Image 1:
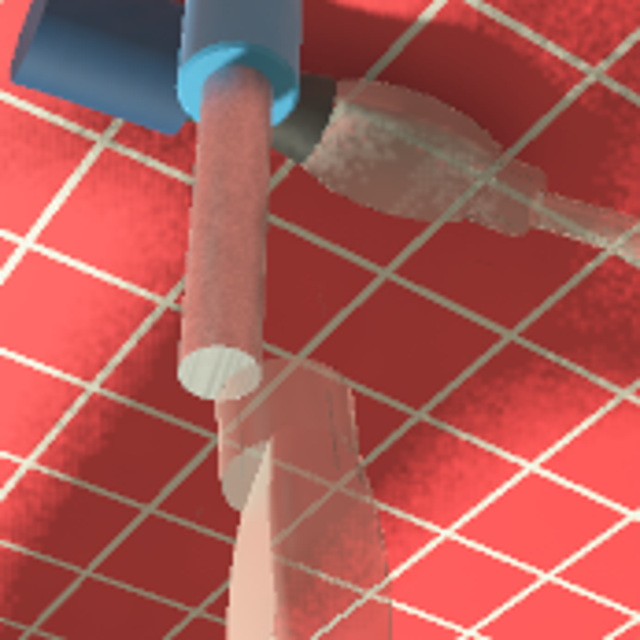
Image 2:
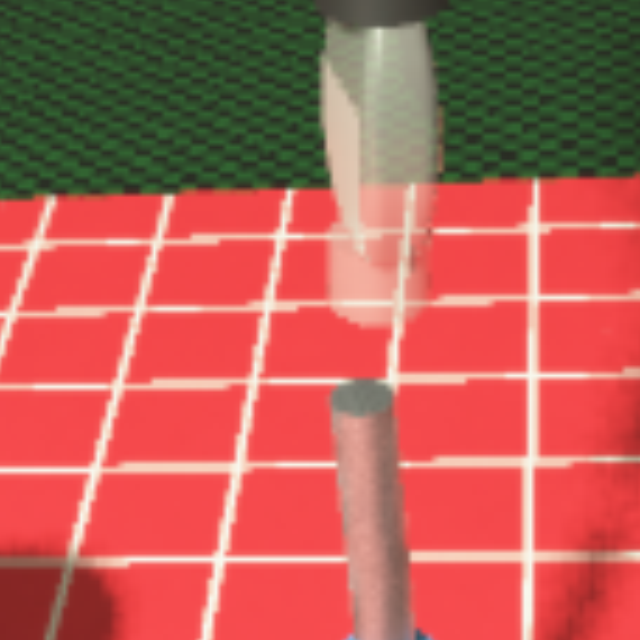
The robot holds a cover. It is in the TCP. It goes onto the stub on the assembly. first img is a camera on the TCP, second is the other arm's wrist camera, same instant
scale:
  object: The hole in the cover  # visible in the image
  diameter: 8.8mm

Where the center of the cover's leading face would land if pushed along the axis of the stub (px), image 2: [383, 356]
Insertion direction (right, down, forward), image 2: [0.11, 0.80, 0.60]
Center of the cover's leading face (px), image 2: [378, 301]
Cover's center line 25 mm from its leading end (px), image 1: [304, 621]

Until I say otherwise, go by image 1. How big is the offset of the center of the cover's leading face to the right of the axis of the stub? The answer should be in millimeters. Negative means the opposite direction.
+6

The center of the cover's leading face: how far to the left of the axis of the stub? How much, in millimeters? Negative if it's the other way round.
-6

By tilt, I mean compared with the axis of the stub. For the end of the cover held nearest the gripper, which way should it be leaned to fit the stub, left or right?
left
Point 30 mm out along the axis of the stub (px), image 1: [205, 624]
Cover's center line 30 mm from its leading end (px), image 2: [380, 86]

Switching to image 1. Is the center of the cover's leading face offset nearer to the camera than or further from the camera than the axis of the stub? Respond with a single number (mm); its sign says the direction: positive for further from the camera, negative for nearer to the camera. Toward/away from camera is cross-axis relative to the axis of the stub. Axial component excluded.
-7

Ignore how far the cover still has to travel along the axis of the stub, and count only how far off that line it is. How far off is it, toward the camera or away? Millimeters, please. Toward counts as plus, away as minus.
+7 mm
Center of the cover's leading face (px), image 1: [284, 400]
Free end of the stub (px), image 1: [219, 374]
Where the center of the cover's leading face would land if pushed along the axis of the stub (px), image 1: [286, 333]
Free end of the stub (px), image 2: [361, 396]
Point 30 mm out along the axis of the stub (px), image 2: [342, 193]
